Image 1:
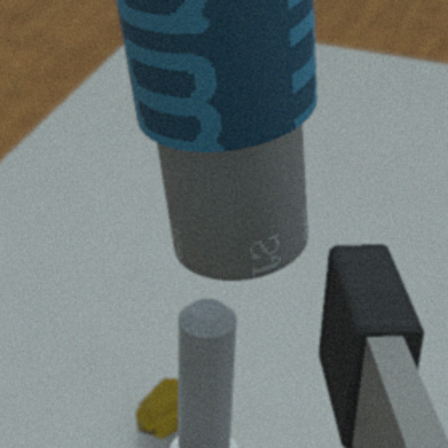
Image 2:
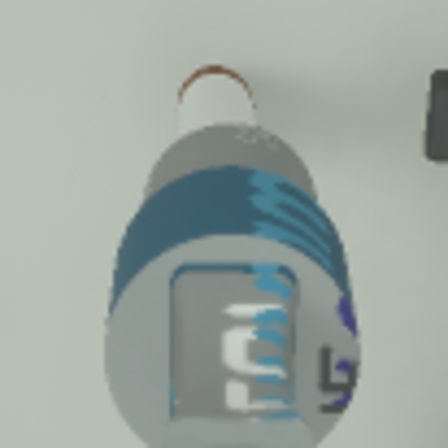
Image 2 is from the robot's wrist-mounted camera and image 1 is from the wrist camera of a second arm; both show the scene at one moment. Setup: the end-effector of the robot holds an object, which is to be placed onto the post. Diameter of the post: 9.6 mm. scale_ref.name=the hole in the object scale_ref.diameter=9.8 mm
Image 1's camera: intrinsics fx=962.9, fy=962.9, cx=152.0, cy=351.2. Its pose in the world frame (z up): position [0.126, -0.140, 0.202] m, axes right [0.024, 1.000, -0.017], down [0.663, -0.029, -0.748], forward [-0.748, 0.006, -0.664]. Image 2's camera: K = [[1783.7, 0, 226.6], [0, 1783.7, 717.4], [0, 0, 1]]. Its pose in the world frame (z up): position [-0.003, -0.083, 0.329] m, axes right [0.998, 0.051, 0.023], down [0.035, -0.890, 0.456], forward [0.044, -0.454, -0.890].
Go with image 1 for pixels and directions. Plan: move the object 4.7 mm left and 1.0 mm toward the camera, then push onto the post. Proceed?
Not yet. Tilt the object's back end 8° right, pivoting on its leading end. Then make that move, and guide it straight on.
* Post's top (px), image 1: (207, 309)
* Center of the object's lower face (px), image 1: (240, 241)
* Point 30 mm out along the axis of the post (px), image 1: (212, 143)
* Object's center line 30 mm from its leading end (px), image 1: (220, 55)
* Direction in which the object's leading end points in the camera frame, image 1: [0.15, 0.75, 0.65]
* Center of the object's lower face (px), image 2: (229, 211)
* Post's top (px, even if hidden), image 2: (229, 229)
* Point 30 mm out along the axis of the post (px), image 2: (236, 288)
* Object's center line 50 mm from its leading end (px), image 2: (232, 389)
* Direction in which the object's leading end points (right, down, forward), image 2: [0.00, -0.57, 0.82]
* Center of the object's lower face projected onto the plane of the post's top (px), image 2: (227, 190)
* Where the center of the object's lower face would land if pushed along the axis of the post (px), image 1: (237, 306)
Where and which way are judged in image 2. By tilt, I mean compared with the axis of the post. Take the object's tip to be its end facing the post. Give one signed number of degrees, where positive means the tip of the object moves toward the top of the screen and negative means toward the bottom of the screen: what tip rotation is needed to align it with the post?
-7
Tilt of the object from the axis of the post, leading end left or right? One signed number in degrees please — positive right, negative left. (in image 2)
1
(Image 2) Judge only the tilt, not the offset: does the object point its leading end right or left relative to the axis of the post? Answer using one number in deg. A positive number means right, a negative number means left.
1
